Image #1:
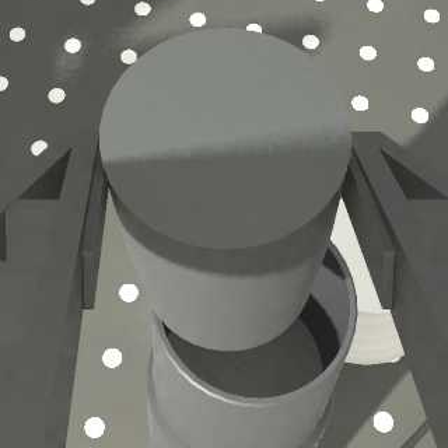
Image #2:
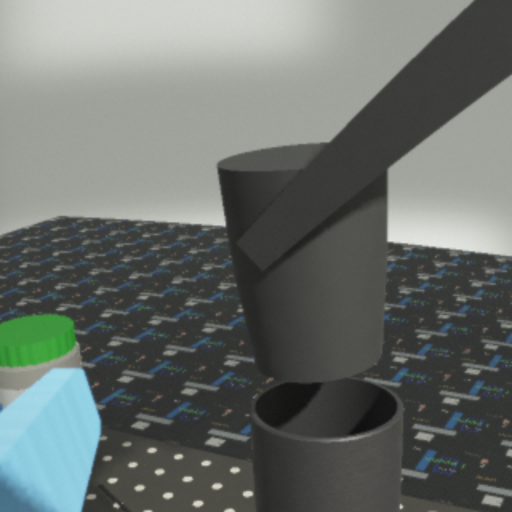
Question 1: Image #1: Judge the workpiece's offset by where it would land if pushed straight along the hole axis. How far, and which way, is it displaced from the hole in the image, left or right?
5.2 mm left
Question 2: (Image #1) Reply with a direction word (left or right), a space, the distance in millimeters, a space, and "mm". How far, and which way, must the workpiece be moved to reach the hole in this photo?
right 5.2 mm
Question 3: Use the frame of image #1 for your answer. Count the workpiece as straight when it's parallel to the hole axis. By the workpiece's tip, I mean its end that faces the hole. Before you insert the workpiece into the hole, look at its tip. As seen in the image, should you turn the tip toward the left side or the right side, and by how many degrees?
The left side, 3.4 degrees
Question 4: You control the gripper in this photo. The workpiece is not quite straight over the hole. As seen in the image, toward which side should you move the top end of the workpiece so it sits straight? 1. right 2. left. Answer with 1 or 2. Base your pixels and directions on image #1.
1
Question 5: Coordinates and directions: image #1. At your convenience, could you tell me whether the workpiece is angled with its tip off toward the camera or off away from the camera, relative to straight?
Toward
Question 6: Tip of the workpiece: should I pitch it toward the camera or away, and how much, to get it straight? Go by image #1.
Away, 3.3°
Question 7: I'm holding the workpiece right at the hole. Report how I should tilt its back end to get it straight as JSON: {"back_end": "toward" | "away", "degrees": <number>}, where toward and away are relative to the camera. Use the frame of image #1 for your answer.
{"back_end": "toward", "degrees": 3.3}
